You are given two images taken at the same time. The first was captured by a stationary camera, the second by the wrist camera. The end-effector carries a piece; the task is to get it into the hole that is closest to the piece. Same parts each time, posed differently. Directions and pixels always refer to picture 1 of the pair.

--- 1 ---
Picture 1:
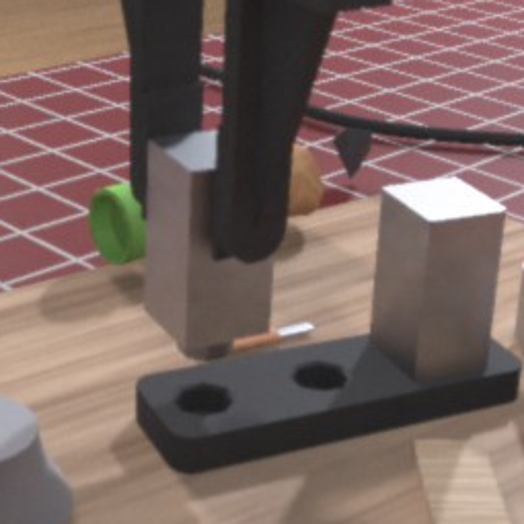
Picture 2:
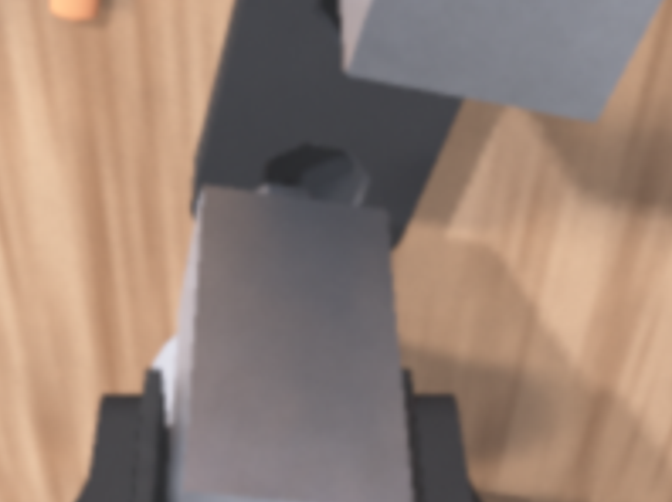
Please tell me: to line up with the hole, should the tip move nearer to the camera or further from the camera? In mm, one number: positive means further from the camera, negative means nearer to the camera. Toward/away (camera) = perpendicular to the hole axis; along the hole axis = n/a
-6.2
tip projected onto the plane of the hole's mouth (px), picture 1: x=203, y=386

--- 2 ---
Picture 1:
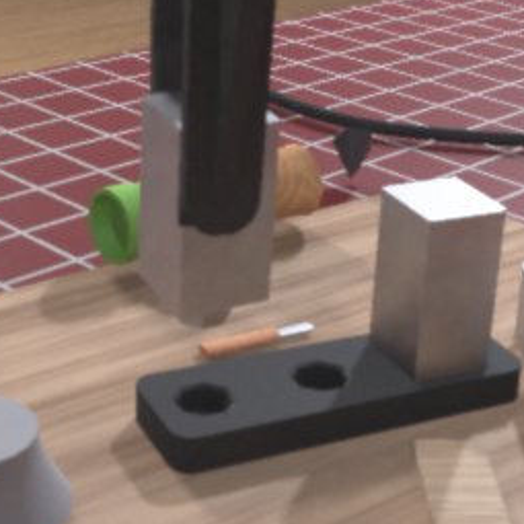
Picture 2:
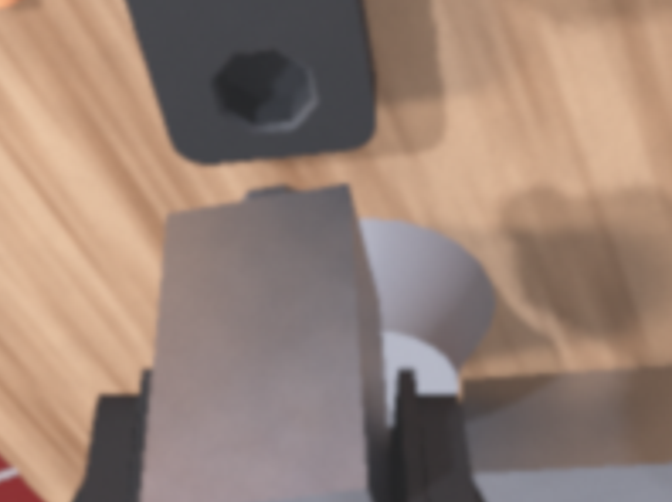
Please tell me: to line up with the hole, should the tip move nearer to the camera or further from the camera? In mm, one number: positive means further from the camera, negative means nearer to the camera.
4.0
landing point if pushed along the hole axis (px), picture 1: x=198, y=406

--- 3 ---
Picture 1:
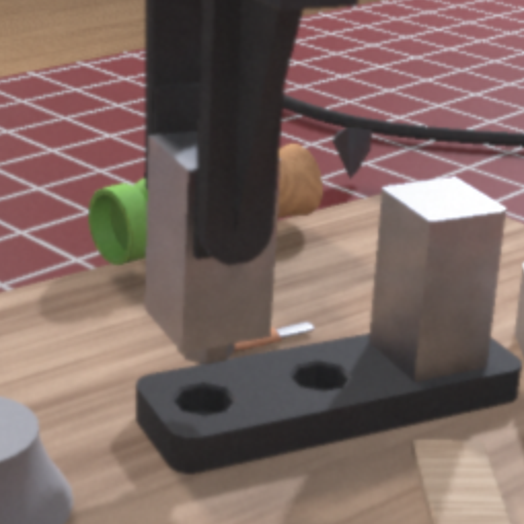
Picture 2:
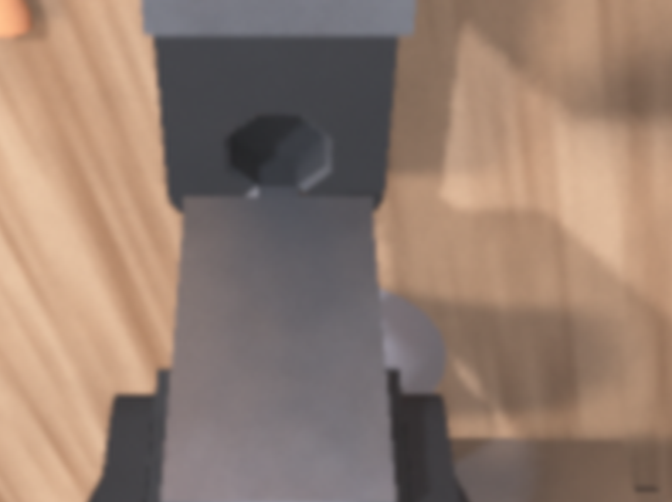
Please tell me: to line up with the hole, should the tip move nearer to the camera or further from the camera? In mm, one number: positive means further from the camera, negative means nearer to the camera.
0.0
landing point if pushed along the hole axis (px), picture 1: x=203, y=398
